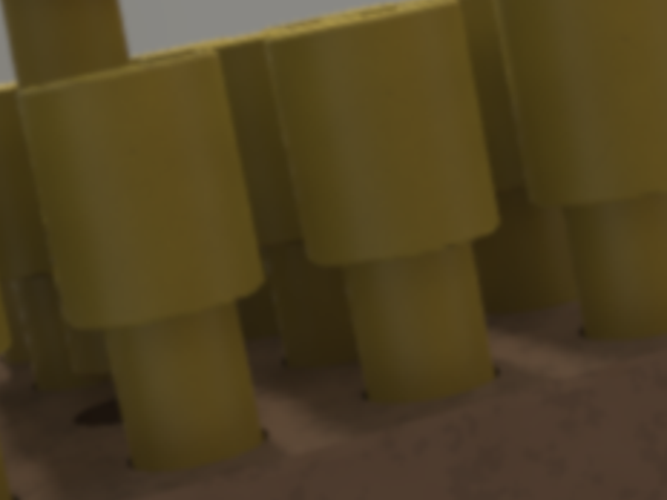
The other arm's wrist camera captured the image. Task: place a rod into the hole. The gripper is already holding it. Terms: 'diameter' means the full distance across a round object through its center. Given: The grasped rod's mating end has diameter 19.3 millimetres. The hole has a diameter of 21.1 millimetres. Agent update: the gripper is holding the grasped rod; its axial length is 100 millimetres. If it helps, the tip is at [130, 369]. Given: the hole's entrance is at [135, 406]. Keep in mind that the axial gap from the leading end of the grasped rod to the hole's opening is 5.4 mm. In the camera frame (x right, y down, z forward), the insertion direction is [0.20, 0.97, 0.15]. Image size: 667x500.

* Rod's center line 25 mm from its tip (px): [103, 224]
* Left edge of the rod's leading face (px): [84, 378]
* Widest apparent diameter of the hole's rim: 127 px
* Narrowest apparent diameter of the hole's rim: 27 px
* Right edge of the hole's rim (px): [196, 392]
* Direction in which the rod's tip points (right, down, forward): [0.18, 0.98, 0.11]
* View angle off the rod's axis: 81°
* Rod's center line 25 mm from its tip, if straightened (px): [99, 225]
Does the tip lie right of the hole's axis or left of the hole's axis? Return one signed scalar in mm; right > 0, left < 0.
0.7
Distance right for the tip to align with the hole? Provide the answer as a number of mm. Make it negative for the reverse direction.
-0.7
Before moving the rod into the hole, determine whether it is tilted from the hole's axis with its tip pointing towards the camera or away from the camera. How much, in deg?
2° towards
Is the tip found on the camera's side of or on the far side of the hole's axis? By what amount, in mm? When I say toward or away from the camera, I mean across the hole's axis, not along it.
Unclear from this view: probably between 2.0 mm to the far side and 12.0 mm to the far side. I'd look again from closer, or from another side.
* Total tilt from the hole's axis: 3°
